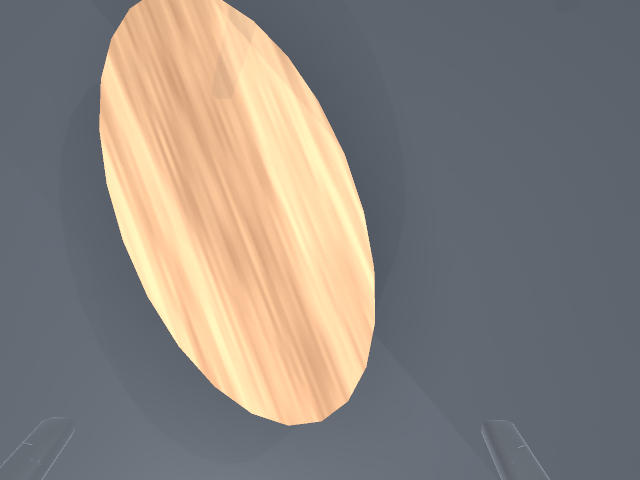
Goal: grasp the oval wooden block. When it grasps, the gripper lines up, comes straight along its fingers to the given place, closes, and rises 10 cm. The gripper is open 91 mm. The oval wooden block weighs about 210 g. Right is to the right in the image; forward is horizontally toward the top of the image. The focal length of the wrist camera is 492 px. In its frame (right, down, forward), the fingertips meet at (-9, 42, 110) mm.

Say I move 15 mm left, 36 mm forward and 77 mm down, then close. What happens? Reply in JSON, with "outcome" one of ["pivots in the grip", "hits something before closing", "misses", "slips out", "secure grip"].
{"outcome": "secure grip"}

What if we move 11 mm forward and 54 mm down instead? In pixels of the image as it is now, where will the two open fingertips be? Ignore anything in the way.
(156, 347) and (429, 348)

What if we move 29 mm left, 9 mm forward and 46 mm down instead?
(56, 354) and (341, 355)

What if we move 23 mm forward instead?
(78, 322) and (478, 323)
